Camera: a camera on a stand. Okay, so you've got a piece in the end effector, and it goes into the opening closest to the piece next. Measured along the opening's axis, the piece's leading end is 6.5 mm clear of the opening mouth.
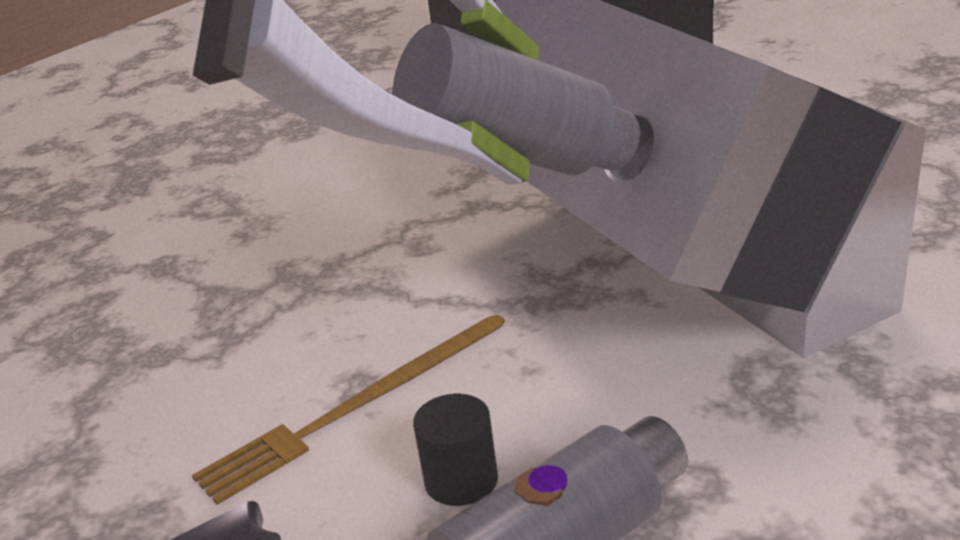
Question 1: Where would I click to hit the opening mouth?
(627, 147)
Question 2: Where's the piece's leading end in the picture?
(618, 140)
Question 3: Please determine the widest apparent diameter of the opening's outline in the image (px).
68 px
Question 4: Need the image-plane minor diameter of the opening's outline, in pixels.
45 px
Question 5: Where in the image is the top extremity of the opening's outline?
(638, 115)
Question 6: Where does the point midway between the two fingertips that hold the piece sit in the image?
(522, 114)
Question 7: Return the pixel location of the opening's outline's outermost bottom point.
(616, 179)
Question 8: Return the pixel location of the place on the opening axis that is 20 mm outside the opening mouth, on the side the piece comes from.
(585, 133)
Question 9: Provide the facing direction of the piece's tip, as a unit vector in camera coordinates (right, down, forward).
[0.80, 0.16, 0.58]
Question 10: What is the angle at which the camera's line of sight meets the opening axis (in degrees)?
48 degrees
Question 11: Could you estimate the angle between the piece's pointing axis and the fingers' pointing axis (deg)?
20 degrees
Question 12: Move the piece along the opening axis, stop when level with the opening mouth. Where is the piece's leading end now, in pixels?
(631, 145)
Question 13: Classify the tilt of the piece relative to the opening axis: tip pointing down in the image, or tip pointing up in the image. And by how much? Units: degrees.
0 degrees
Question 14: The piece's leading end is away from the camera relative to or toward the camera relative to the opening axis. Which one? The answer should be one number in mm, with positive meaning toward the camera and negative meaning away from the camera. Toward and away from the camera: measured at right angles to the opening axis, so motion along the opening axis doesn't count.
1.8
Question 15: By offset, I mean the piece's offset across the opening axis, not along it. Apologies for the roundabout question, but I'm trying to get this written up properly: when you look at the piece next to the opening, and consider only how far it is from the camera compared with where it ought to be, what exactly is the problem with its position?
It's too close to the camera
